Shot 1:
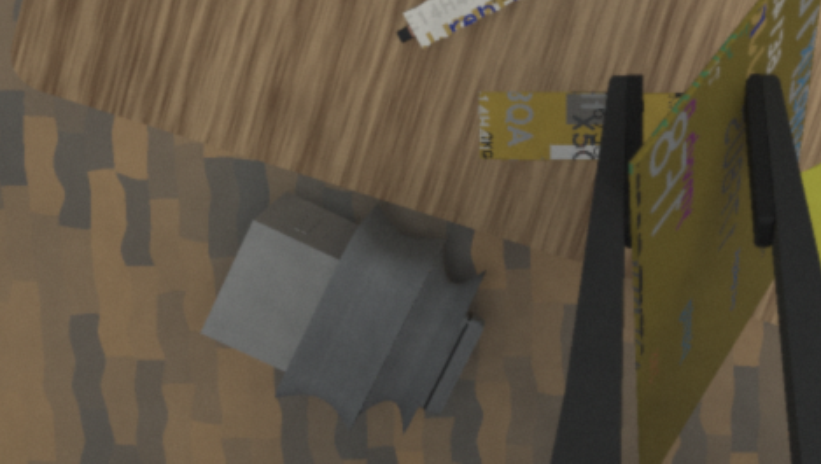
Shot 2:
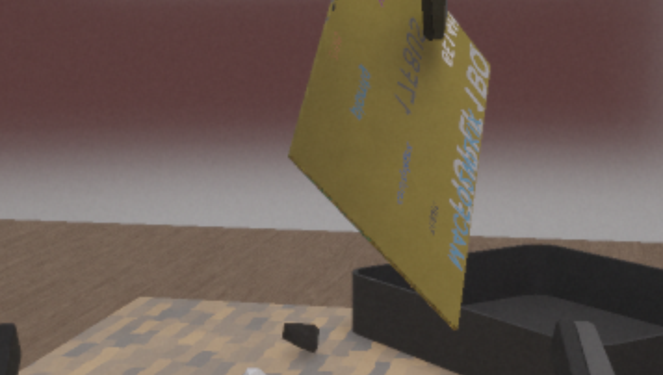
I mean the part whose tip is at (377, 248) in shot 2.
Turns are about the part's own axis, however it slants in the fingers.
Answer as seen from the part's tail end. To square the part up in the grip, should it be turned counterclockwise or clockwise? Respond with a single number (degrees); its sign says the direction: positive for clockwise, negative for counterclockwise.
-31
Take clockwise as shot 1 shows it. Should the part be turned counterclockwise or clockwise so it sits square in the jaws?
counterclockwise
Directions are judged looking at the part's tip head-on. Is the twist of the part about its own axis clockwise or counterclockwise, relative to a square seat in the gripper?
counterclockwise
